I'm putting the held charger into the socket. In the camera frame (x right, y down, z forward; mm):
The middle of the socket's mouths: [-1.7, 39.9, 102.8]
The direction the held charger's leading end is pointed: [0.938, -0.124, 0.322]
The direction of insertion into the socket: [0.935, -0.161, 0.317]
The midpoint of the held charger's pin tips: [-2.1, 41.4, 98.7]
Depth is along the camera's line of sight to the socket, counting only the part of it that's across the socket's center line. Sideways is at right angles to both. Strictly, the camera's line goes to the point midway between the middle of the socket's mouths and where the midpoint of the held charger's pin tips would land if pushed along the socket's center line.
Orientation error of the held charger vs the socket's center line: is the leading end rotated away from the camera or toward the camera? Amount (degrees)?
1 deg away
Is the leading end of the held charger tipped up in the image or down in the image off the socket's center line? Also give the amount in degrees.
2 deg down
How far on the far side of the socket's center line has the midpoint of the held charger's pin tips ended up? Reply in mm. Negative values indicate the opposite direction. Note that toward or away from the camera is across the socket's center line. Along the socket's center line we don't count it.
-3.0
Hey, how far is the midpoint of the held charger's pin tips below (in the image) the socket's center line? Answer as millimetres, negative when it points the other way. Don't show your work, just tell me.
2.7
